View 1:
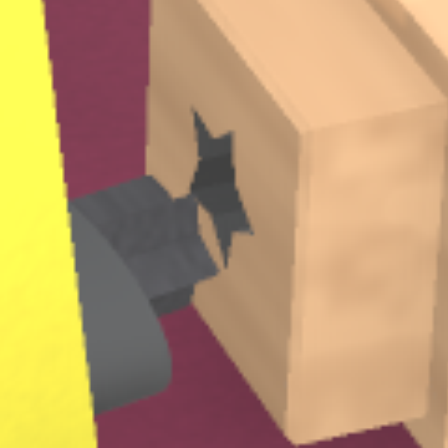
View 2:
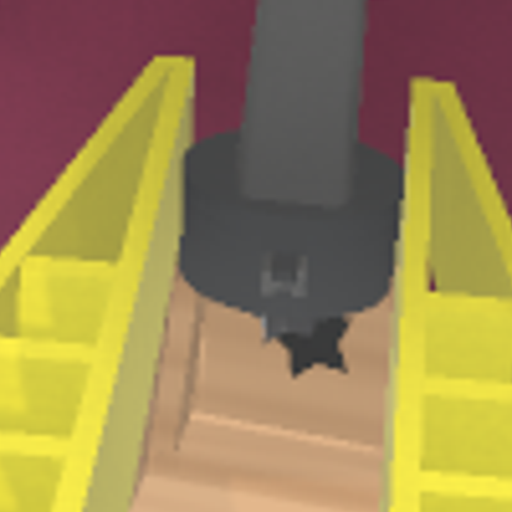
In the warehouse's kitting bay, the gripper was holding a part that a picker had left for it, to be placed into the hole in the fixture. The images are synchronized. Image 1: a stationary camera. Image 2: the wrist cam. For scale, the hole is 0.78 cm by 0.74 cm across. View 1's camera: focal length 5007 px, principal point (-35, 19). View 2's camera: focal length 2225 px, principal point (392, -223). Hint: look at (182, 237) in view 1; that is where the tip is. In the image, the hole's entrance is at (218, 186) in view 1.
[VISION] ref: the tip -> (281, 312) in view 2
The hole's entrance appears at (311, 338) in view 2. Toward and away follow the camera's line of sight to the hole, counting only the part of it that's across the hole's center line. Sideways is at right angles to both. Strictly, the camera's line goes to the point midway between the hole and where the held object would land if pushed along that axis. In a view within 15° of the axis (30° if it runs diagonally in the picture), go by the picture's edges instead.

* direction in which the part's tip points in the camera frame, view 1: [0.86, -0.27, 0.43]
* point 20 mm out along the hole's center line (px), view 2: (374, 211)
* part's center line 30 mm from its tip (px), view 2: (303, 95)
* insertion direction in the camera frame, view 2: [-0.26, 0.65, 0.71]
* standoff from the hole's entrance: 3.1 mm
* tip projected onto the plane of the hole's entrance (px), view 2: (272, 331)
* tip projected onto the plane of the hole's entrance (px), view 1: (246, 223)
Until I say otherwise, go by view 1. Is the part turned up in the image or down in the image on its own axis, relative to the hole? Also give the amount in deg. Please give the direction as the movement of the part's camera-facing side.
0°
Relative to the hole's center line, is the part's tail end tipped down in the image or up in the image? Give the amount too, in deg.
down, 6°
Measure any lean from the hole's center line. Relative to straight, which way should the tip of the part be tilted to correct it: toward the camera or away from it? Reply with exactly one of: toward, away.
toward
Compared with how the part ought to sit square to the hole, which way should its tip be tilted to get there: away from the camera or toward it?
Toward it
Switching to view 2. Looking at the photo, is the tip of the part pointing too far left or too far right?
It's pointing too far right.
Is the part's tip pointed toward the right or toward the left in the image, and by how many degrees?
Toward the right, 10°
